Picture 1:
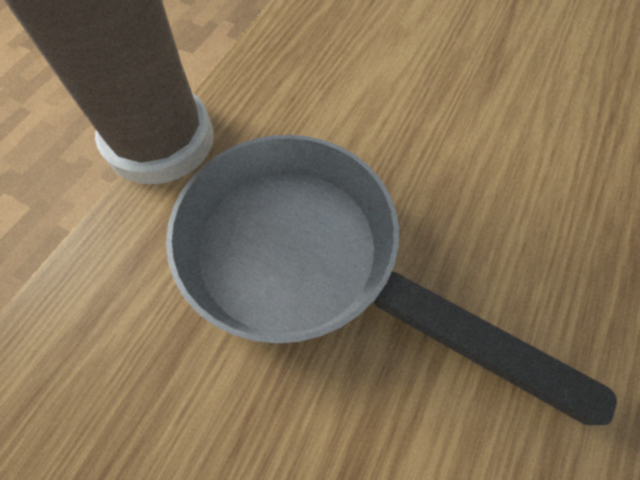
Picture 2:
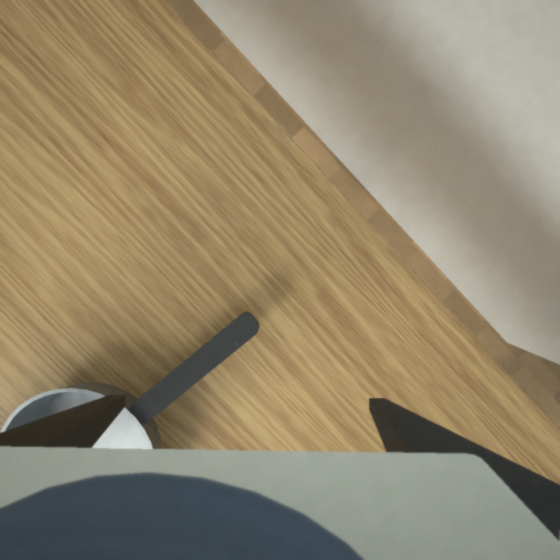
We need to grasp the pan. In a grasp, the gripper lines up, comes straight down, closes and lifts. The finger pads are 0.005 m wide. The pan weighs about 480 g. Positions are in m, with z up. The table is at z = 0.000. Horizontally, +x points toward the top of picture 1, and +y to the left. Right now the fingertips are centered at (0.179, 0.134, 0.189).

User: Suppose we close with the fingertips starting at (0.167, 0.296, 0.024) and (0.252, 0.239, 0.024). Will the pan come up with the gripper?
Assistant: No
